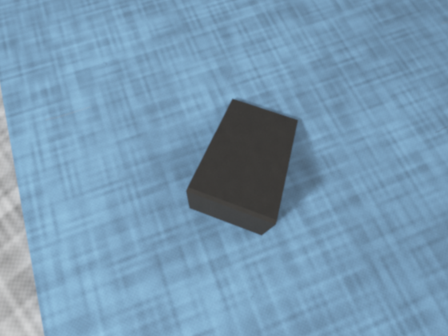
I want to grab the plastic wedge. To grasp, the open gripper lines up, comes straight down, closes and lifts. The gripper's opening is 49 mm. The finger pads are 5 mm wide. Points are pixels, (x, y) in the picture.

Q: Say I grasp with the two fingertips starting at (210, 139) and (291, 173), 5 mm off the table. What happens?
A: It's held firmly, and lifts cleanly.
